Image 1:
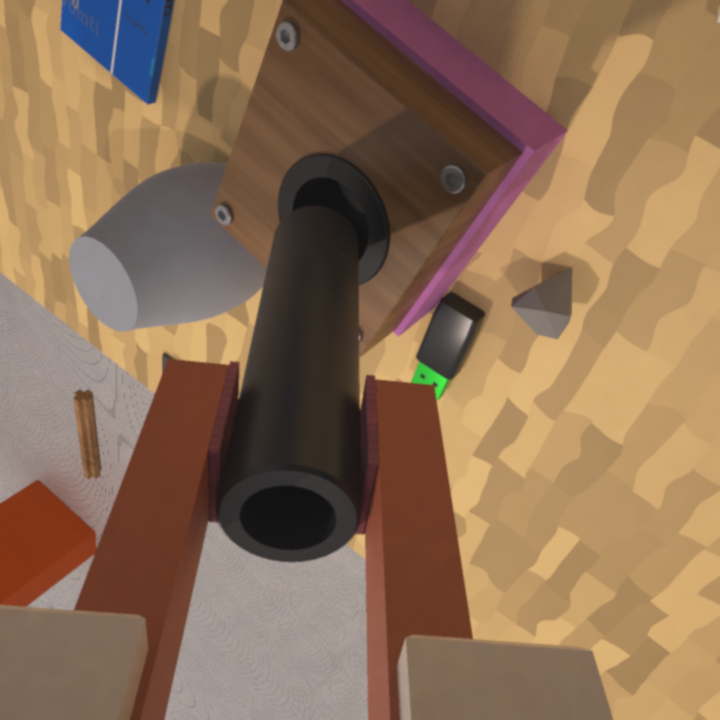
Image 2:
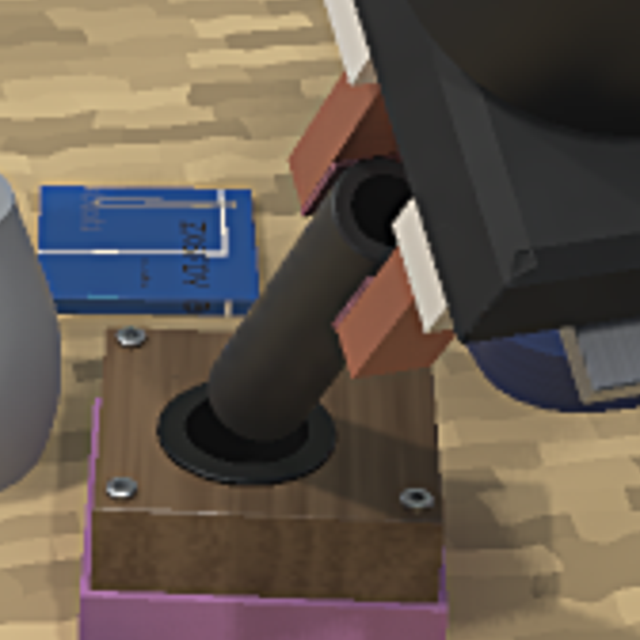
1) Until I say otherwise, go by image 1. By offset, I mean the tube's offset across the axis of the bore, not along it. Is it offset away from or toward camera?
Toward

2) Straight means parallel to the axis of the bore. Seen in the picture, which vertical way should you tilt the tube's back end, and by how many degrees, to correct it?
Up, 22°

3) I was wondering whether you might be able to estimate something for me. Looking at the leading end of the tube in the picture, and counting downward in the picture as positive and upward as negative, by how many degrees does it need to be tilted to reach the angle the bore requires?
+22°

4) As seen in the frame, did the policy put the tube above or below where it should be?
Below

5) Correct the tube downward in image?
No

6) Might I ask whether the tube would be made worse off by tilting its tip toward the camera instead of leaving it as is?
No

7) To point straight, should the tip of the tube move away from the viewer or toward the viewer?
toward
